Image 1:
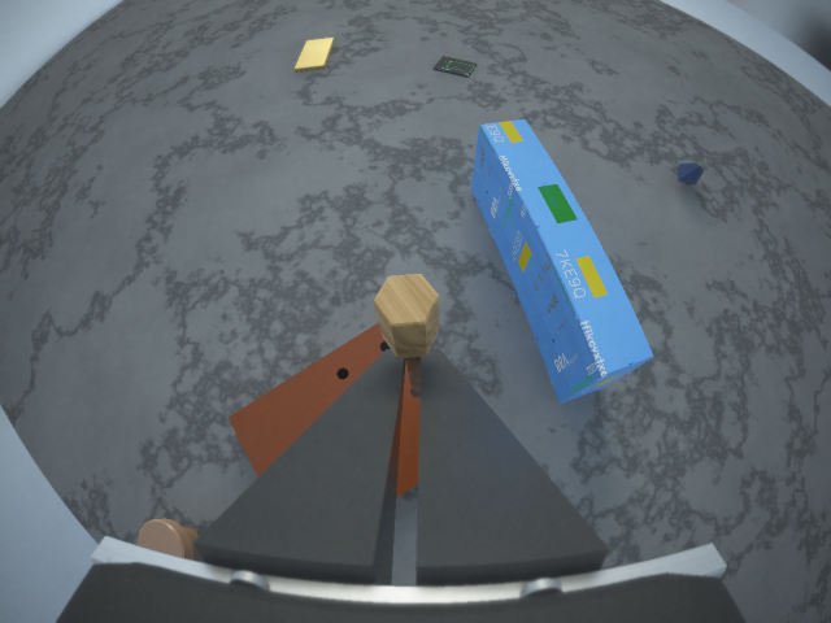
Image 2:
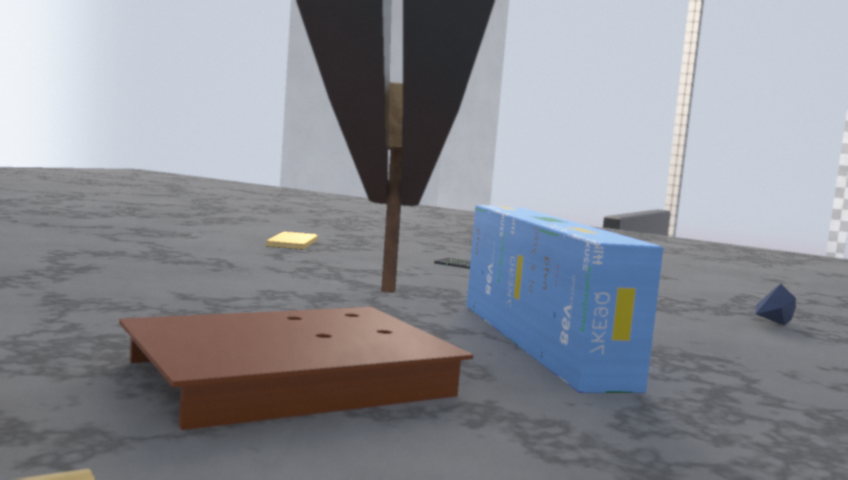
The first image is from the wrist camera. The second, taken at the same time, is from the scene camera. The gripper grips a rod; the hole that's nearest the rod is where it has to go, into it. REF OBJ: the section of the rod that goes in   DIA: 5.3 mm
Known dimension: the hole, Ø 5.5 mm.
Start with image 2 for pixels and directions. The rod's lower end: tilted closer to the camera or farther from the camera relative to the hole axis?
closer

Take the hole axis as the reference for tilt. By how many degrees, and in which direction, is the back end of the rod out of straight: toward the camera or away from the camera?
4°, away from the camera

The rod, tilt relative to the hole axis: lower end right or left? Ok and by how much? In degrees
right, 1°

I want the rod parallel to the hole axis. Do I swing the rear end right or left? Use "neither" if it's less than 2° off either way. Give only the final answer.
neither
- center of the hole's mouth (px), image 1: (417, 391)
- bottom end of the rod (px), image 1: (417, 385)
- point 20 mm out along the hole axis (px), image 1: (416, 381)
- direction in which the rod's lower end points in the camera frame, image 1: [0.03, 0.44, 0.90]
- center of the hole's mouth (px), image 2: (384, 331)
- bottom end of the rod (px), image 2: (388, 291)
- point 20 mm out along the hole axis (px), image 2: (388, 277)
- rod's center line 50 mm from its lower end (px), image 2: (397, 152)
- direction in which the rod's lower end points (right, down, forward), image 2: [-0.07, 1.00, 0.05]
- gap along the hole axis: 14.9 mm
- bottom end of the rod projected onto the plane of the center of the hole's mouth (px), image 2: (385, 332)
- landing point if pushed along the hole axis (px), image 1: (417, 393)
